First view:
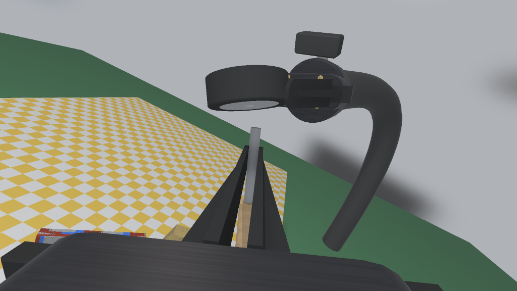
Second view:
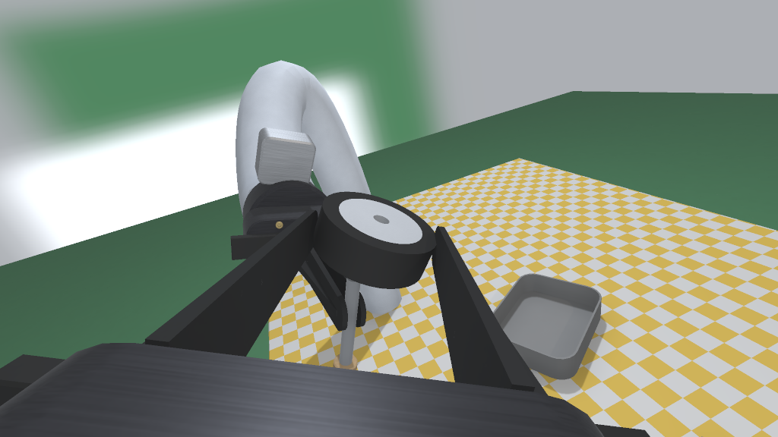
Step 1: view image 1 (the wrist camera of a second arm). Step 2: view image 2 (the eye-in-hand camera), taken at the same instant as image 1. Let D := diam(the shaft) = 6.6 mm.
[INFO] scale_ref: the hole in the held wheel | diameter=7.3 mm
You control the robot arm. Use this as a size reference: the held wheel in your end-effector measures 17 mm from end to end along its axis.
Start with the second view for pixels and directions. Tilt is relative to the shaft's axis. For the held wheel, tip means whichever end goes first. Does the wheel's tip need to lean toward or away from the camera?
It needs to lean toward the camera.
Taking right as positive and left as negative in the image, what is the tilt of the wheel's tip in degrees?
-13°
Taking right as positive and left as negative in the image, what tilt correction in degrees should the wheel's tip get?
13°
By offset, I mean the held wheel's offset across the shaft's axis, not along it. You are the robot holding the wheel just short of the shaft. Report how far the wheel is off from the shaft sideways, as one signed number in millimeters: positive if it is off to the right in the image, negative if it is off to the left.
+6 mm
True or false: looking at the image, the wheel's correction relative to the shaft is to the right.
False
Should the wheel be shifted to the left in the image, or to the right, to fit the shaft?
It should be shifted to the left.
